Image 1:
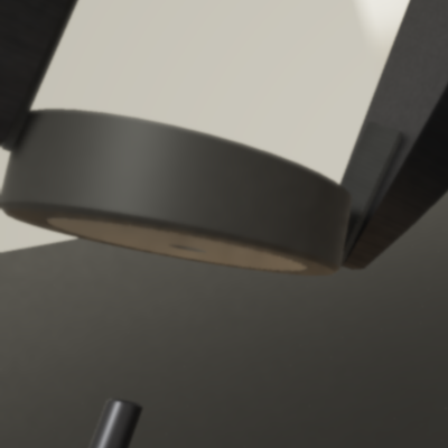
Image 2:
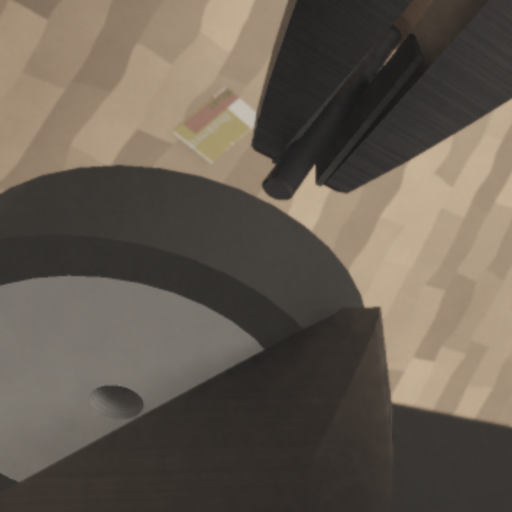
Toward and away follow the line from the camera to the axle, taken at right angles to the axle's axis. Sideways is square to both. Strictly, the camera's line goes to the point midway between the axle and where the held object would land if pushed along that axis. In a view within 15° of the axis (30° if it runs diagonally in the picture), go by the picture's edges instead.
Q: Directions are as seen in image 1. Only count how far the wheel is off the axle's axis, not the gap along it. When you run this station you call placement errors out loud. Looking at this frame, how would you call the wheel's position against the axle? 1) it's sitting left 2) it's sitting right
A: 2
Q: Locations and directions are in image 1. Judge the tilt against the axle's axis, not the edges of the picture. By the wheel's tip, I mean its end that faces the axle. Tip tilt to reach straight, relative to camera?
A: 10° toward the camera.
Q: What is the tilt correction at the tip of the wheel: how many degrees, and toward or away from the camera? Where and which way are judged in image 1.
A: 10° toward the camera
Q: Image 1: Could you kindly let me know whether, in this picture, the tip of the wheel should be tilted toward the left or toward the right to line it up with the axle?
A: The tip should be tilted toward the left.
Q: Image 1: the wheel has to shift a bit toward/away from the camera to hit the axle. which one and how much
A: away, 1.3 mm
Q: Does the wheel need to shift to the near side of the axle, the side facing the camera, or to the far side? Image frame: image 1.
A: far
